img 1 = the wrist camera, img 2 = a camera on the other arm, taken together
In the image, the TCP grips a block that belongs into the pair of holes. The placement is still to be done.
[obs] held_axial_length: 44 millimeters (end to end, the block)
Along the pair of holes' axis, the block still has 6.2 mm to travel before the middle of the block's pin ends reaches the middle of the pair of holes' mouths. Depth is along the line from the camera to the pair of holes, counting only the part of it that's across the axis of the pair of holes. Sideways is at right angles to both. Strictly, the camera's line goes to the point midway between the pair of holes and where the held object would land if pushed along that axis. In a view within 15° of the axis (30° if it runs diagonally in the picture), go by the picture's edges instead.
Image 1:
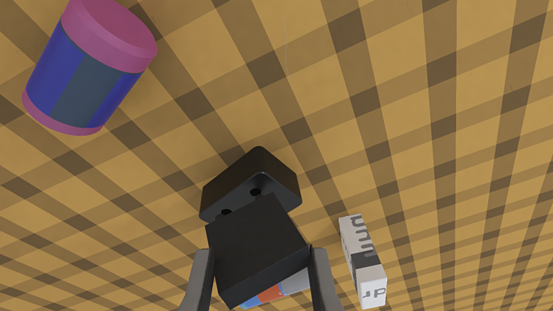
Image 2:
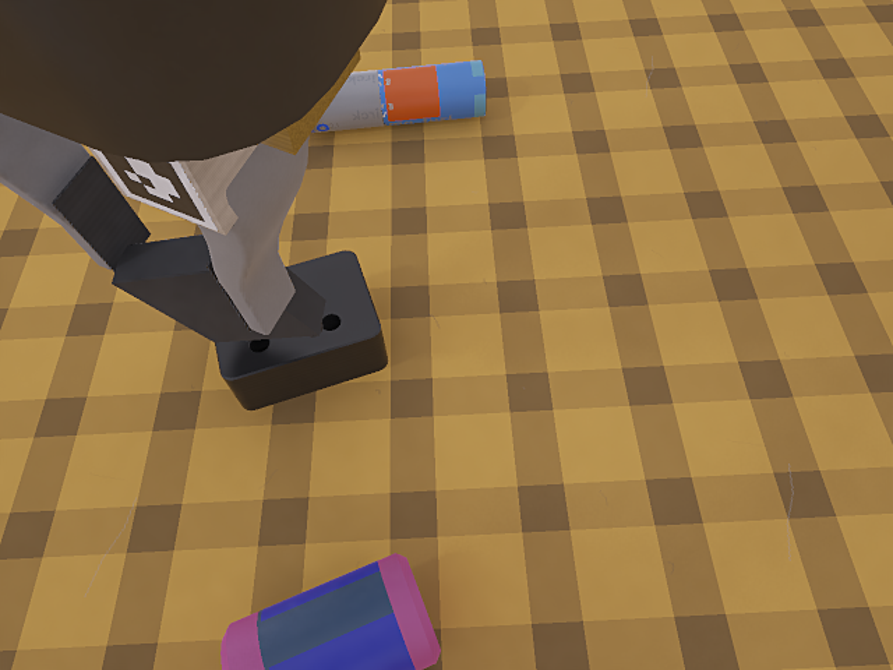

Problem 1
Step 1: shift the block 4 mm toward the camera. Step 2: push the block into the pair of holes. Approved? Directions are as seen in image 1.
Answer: No. That move goes the wrong way. Tilt the block's tail end 13 degrees left and 15 degrees away from the camera, pivoting on its tip. Roll it 26 degrees counterclockwise, as seen from its tail end. Move the block 4 mm away from the camera. Then slide it straight in.
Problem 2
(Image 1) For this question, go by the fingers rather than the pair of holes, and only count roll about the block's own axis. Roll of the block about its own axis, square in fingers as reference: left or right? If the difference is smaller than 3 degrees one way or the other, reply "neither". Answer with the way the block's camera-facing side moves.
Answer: left
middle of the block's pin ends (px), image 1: (239, 207)
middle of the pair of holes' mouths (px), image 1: (240, 202)
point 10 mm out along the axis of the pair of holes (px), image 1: (240, 218)
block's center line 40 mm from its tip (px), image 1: (265, 270)
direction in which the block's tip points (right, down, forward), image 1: [-0.35, -0.41, 0.84]
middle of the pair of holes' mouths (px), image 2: (295, 332)
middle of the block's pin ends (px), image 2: (283, 332)
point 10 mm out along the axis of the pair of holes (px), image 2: (287, 313)
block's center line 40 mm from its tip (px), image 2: (184, 264)
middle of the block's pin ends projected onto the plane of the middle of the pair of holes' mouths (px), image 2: (288, 343)
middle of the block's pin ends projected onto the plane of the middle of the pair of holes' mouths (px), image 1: (239, 197)
